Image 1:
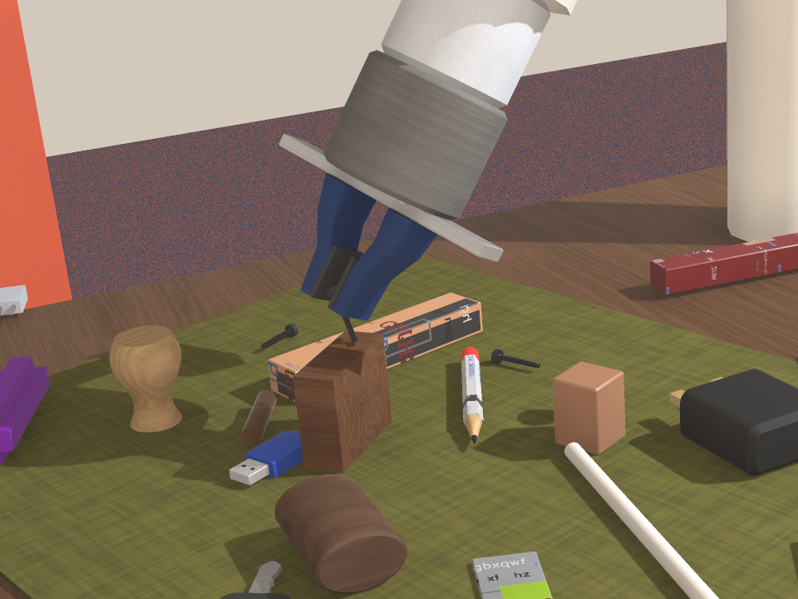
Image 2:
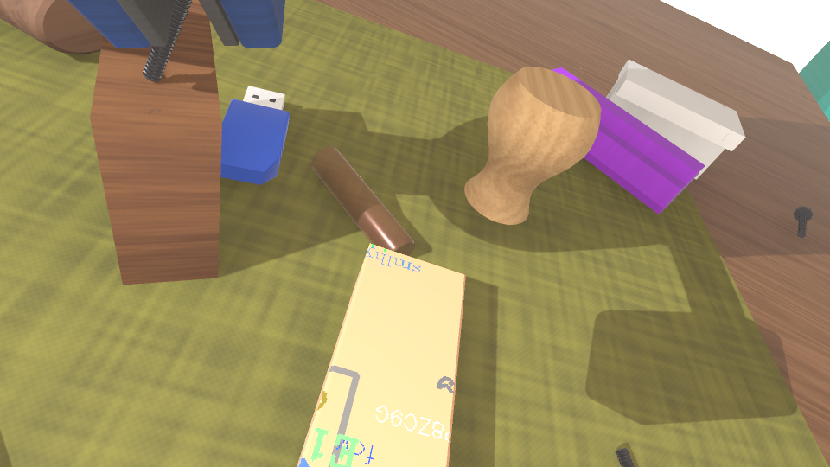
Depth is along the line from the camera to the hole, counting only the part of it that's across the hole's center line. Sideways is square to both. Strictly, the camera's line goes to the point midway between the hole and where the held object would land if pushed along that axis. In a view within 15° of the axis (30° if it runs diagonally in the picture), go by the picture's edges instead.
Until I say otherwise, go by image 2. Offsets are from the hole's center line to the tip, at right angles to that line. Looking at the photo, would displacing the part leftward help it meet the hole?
No

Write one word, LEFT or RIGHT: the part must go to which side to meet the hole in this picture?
RIGHT

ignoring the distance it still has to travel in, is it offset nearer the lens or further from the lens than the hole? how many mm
nearer the lens, 3.0 mm

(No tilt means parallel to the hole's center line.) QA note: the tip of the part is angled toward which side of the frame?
Left
